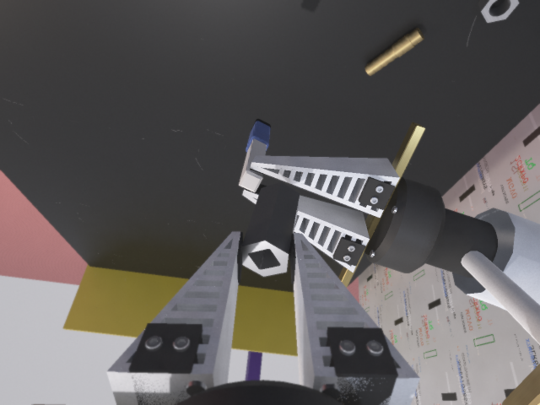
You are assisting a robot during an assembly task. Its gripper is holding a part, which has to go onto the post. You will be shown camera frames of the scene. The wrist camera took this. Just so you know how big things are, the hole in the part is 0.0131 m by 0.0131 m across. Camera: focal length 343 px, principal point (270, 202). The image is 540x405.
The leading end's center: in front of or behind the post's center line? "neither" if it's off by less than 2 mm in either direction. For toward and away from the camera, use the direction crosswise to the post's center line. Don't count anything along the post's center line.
neither
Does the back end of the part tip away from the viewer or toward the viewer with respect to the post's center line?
Away
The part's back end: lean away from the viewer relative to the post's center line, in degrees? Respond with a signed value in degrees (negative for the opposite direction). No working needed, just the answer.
13
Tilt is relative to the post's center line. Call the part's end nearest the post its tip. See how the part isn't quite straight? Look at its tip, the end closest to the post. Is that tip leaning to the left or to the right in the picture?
Right
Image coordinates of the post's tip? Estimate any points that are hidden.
(250, 182)
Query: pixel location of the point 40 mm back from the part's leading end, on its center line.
(267, 245)
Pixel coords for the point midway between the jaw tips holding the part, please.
(266, 245)
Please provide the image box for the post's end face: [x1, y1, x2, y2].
[240, 172, 261, 191]
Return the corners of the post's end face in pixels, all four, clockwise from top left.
(246, 172), (261, 179), (254, 191), (240, 185)
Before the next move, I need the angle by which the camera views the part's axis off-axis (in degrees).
40°
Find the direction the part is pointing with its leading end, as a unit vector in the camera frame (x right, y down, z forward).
[0.18, -0.62, 0.76]
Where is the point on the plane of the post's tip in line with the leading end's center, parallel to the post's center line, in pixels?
(279, 185)
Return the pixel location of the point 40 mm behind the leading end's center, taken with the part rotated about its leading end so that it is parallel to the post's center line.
(279, 233)
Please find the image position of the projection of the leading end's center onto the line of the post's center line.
(247, 196)
